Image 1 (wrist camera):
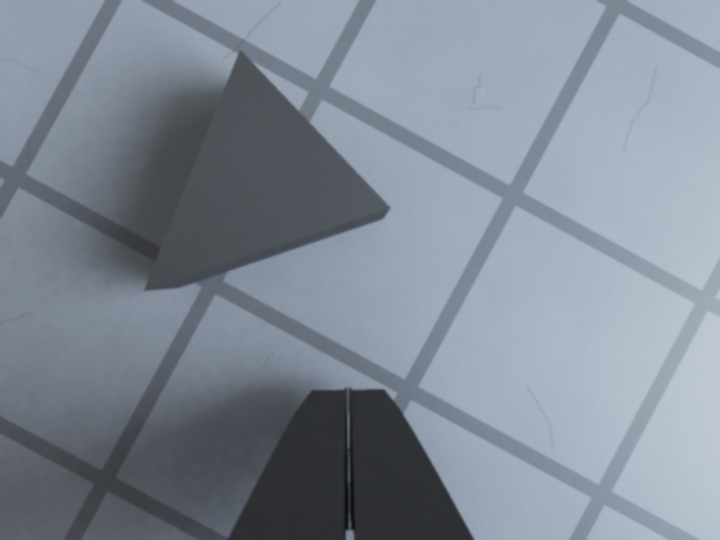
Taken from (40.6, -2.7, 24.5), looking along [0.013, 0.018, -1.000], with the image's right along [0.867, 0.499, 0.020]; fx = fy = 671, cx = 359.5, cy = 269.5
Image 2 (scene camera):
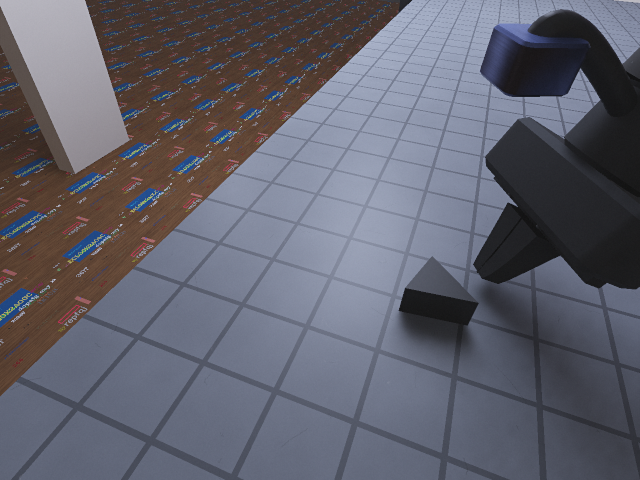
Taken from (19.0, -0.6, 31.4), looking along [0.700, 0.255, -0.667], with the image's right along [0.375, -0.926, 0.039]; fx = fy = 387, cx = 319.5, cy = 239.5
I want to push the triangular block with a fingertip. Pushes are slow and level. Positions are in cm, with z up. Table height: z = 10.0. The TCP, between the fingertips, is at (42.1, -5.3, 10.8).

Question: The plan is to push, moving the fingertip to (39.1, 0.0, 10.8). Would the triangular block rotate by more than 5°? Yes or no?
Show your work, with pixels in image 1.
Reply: The push goes from (348, 422) to (350, 123).
In image 1, it goes mostly up.
The center of mass is at (266, 190).
The push's line passes right of the center of mass.
Pushing up, right of the center of mass, turns it counterclockwise.
Answer: Yes

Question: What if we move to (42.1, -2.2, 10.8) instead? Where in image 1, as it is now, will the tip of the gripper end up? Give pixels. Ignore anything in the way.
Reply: (423, 291)
